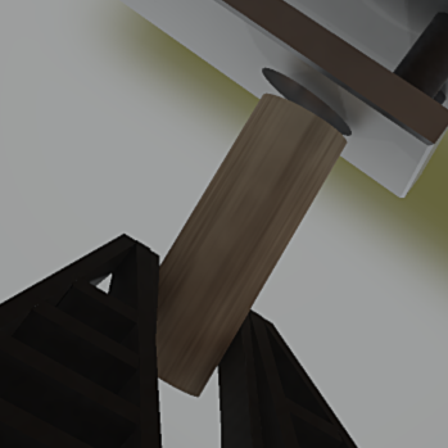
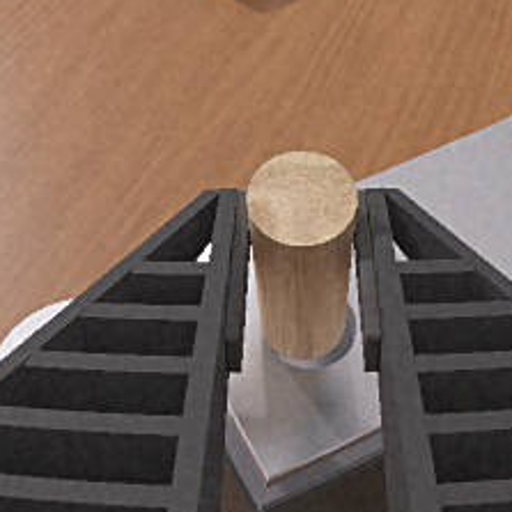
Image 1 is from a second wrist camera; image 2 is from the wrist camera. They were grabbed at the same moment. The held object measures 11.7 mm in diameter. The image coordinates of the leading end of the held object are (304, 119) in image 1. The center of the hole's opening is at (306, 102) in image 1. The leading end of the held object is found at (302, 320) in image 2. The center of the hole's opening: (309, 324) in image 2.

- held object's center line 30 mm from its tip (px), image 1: (175, 337)
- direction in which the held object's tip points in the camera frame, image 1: [0.52, -0.84, 0.14]
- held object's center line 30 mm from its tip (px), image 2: (302, 215)
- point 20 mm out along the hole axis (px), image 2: (325, 254)
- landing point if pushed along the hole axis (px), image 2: (301, 326)
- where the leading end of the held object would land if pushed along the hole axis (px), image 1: (313, 107)

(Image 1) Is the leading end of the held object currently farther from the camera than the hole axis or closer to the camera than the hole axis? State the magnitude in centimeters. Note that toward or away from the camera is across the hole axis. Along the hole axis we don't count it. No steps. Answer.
0.0 cm

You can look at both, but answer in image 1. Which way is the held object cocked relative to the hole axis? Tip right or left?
left

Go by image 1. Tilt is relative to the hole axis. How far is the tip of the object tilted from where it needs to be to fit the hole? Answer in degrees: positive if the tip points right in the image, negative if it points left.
-6°

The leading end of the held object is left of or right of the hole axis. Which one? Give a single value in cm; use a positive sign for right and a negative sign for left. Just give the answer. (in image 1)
0.1

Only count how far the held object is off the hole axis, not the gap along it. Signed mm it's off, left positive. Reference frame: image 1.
-1 mm
